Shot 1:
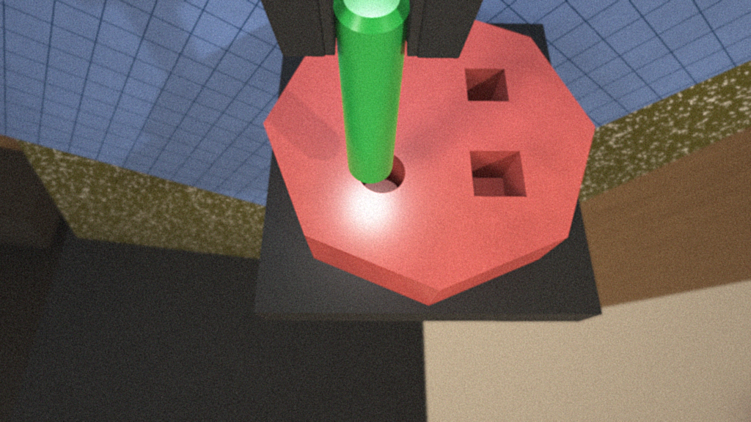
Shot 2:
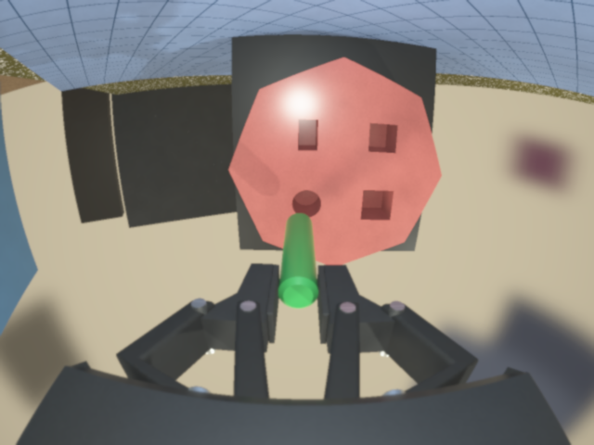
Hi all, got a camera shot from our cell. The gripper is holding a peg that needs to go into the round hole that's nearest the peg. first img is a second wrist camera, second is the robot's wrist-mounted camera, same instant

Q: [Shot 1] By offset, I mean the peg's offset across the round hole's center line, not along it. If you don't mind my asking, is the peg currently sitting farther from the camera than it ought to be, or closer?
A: closer

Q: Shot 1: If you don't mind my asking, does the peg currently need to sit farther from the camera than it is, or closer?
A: farther

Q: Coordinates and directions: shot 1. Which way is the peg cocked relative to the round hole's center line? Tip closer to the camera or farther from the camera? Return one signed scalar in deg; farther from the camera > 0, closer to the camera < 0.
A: 0.0

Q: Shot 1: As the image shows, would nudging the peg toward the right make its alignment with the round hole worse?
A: No
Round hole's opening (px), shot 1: (381, 172)
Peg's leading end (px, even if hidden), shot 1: (370, 166)
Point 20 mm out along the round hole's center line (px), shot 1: (383, 143)
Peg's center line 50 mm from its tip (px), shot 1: (371, 57)
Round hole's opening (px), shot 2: (306, 204)
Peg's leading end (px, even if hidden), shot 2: (299, 224)
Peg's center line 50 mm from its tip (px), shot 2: (298, 272)
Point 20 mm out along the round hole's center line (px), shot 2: (307, 216)
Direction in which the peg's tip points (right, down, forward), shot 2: [0.01, -0.39, 0.92]
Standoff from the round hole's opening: 15.7 mm
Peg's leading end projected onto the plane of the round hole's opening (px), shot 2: (299, 213)
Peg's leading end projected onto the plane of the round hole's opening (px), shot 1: (370, 187)
